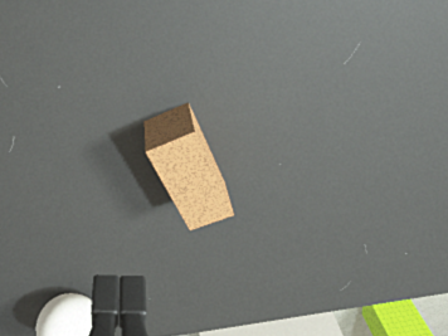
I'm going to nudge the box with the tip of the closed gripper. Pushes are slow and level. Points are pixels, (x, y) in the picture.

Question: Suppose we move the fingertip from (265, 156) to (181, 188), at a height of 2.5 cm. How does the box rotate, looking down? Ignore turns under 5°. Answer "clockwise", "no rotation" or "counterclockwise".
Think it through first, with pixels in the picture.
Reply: In the picture, it goes mostly left.
The center of mass is at (189, 168).
The push's line passes below the center of mass.
Pushing left, below the center of mass, turns it clockwise.
Answer: clockwise
